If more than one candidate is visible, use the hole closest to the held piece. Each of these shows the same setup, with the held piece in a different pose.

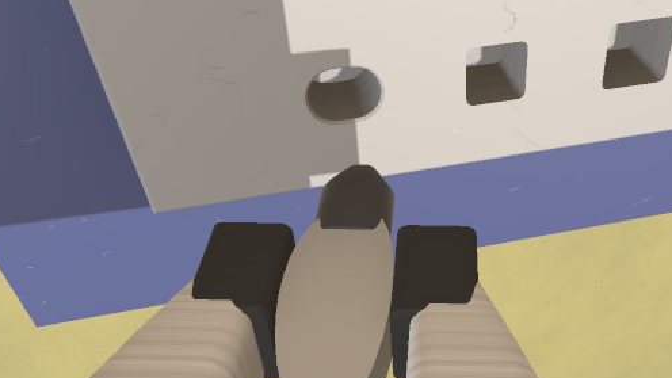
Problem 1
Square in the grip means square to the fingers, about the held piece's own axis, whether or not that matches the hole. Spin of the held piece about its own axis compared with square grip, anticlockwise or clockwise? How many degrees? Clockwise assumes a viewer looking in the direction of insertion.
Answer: 0°

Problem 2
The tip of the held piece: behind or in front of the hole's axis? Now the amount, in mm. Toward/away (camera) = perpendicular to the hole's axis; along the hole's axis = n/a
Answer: 4.3 mm behind

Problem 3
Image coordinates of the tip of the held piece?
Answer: (362, 174)

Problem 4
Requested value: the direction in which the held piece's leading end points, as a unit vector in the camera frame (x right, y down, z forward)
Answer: [0.01, -0.70, 0.72]

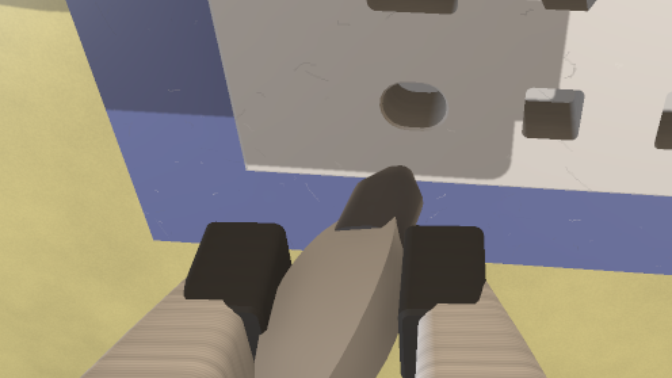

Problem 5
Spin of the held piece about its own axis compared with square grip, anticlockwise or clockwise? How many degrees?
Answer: 15° anticlockwise

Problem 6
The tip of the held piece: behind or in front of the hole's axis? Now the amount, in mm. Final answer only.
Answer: 5.6 mm in front

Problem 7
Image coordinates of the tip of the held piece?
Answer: (398, 175)

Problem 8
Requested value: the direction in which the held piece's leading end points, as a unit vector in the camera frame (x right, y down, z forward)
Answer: [0.22, -0.68, 0.70]
